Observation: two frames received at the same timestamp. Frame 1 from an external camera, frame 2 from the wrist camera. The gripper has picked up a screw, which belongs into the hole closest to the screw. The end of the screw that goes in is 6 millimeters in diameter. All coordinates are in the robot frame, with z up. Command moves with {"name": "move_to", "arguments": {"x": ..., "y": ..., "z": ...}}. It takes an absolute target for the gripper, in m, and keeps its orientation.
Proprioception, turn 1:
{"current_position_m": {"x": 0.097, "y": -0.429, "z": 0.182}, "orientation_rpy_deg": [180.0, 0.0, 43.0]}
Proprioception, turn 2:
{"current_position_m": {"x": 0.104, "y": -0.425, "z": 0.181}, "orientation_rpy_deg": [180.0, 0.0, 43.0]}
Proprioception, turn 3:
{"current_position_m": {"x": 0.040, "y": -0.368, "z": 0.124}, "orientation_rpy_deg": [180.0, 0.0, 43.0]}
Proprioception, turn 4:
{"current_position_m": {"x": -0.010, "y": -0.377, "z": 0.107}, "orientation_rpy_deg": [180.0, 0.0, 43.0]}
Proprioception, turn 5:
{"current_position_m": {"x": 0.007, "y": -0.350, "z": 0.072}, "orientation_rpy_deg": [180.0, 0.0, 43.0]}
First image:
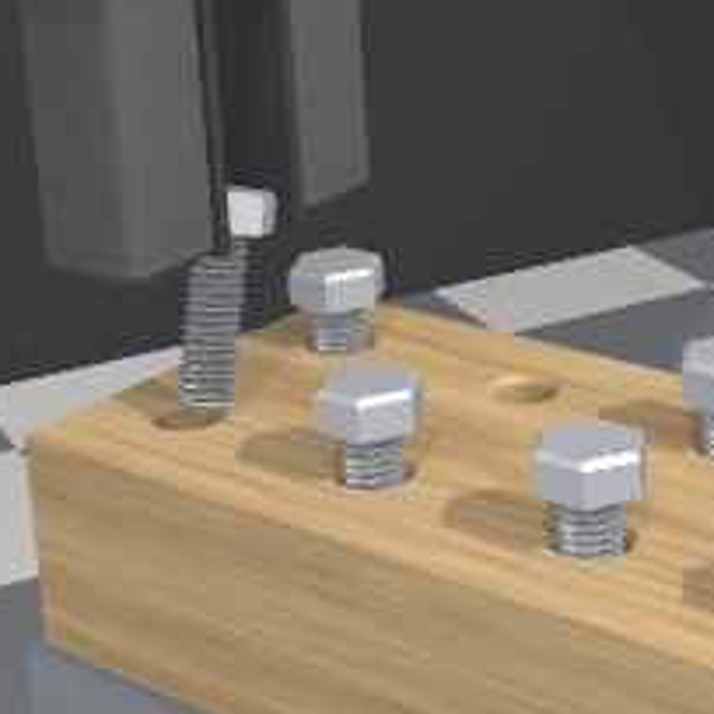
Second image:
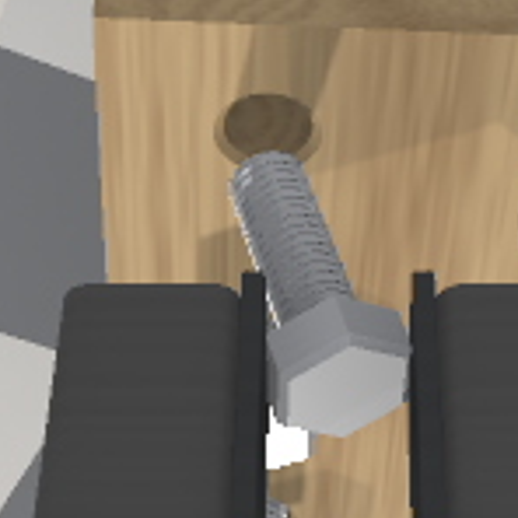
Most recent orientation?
[180.0, 0.0, 43.0]
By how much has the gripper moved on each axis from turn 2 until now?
{"x": -0.097, "y": 0.075, "z": -0.109}
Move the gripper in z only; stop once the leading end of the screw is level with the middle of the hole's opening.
{"name": "move_to", "arguments": {"x": 0.007, "y": -0.350, "z": 0.070}}
